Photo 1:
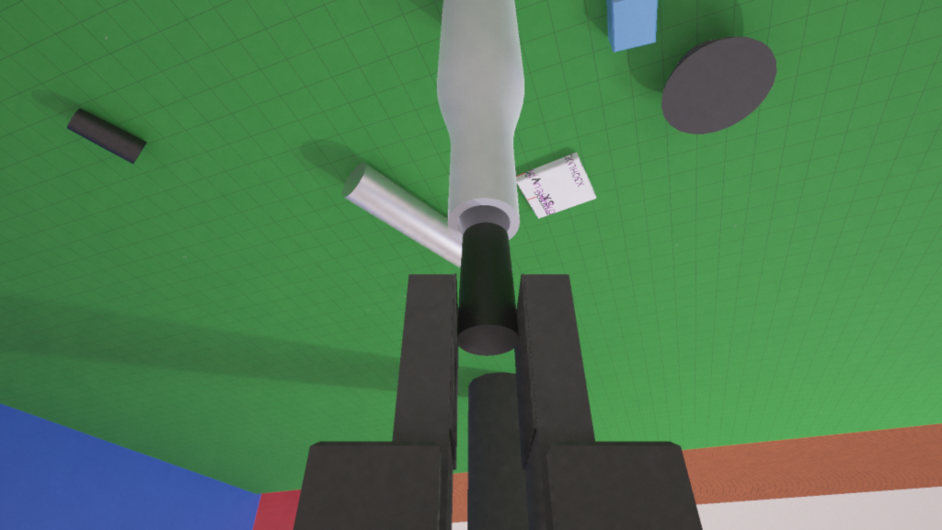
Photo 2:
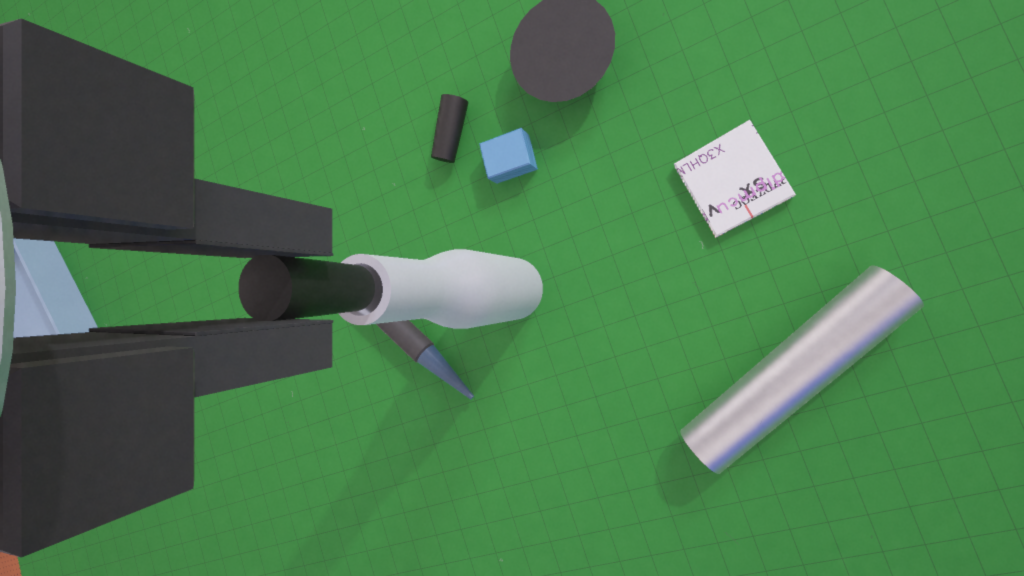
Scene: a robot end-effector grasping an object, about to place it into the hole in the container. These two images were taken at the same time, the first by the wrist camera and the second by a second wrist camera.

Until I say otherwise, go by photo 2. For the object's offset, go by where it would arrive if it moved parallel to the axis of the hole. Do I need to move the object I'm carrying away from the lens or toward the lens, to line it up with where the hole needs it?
I need to move it away from the lens.
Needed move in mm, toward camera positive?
-1.1 mm
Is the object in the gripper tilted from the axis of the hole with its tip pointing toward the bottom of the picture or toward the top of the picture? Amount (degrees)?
0°
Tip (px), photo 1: (485, 238)
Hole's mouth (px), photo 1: (483, 224)
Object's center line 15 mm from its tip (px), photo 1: (486, 288)
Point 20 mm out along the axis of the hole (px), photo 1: (485, 290)
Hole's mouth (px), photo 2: (360, 289)
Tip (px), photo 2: (355, 288)
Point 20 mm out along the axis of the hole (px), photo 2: (303, 289)
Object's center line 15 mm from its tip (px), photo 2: (312, 288)
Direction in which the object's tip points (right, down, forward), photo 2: [0.33, 0.00, 0.95]
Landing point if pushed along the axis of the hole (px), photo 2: (364, 288)
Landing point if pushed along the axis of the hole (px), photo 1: (485, 227)
